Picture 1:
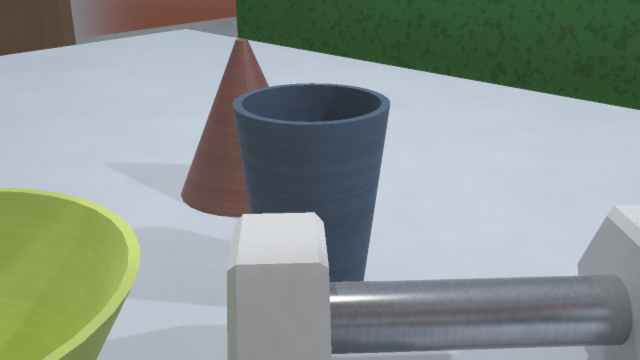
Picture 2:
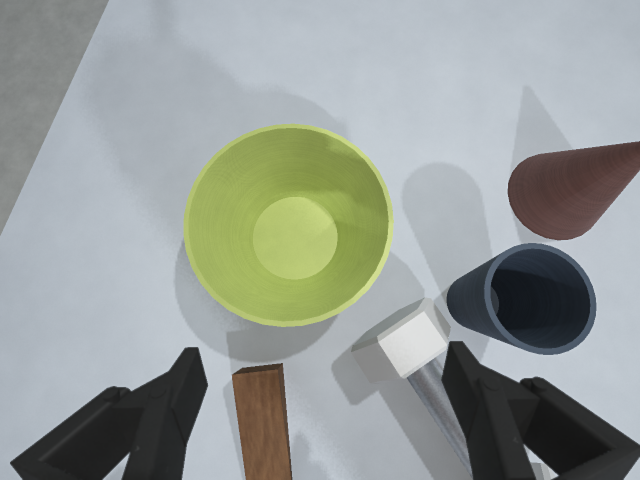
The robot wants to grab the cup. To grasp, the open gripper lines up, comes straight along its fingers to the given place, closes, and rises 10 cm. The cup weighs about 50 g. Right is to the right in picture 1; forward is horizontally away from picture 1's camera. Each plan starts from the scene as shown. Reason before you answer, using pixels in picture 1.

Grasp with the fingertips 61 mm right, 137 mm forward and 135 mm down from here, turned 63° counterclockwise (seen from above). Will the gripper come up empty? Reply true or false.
Open fingertips: (307, 216) and (433, 293)
Their height above the table: 11 mm
Way in: clear.
The fingers overlap it by 9 mm from their tips.
They meet a corner or a slope.
That's too steep for friction to hold.
Answer: true

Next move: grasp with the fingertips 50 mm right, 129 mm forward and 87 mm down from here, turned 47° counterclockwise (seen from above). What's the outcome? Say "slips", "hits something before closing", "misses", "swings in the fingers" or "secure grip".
Open fingertips: (307, 129) and (384, 200)
Their height above the table: 60 mm
Way in: clear.
The fingers overlap it by 33 mm from their tips.
Width at the pads: 57 mm
Once gripped, the pads press on it about 10° from head-on.
Weight: about 50 g
Center of mass: (312, 202)
The pads can hold that.
Answer: secure grip

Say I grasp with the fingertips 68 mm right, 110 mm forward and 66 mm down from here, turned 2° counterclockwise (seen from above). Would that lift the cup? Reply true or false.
Open fingertips: (336, 161) and (426, 97)
Their height above the table: 81 mm
Way in: clear.
The fingers overlap it by 4 mm from their tips.
They meet a corner or a slope.
That's too steep for friction to hold.
Answer: false

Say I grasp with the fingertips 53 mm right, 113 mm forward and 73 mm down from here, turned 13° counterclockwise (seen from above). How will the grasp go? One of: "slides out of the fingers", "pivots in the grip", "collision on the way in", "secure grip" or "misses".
Open fingertips: (318, 182) and (374, 110)
Their height above the table: 73 mm
Way in: clear.
The fingers overlap it by 19 mm from their tips.
Width at the pads: 57 mm
Once gripped, the pads press on it about 15° from head-on.
Weight: about 50 g
Center of mass: (312, 202)
The pads can hold that.
Answer: secure grip
